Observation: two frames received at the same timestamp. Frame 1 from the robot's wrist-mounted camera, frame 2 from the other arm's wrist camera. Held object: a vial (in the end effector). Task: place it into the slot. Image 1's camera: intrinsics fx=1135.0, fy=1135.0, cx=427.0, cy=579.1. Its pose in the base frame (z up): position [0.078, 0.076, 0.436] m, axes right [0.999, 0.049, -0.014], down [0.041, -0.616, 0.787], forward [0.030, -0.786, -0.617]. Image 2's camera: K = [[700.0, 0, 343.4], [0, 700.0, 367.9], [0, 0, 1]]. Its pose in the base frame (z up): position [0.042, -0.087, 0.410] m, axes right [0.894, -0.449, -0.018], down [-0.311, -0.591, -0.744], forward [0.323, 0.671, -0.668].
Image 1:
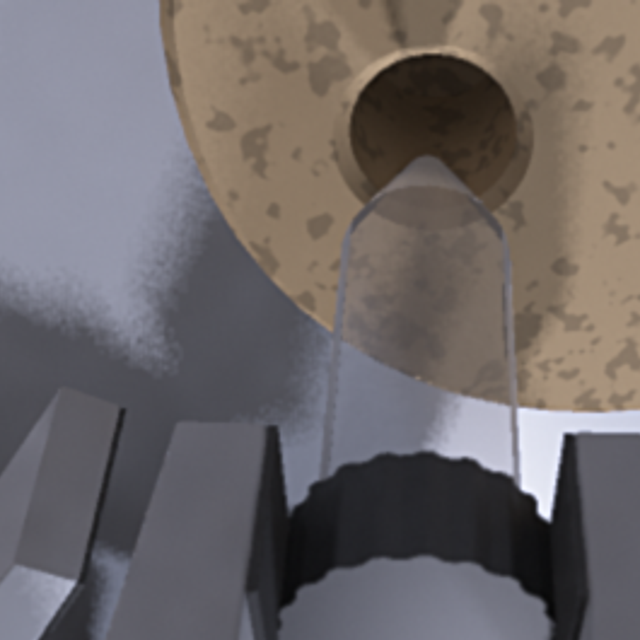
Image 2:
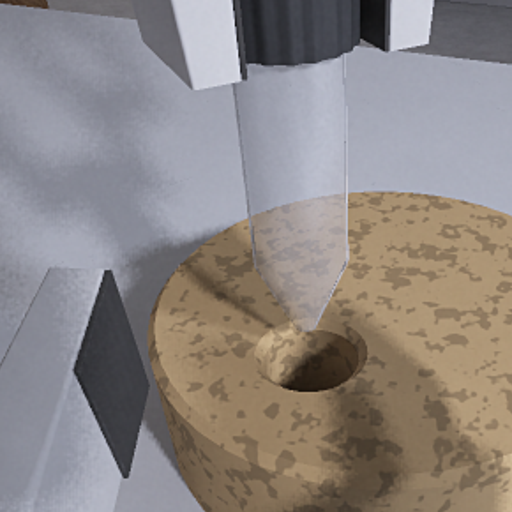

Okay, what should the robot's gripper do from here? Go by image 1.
It's lined up and straight, so slide it straight in.
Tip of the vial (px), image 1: (427, 173)
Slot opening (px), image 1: (432, 144)
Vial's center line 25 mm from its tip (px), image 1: (423, 330)
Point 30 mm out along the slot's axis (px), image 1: (429, 323)
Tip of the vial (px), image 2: (305, 325)
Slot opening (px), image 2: (310, 352)
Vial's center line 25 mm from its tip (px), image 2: (297, 204)
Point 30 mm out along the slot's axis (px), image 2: (301, 213)
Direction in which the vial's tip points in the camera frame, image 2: [0.02, 0.74, 0.67]
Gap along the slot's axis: 7 mm
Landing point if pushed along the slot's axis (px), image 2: (307, 352)
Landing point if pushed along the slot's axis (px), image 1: (428, 139)
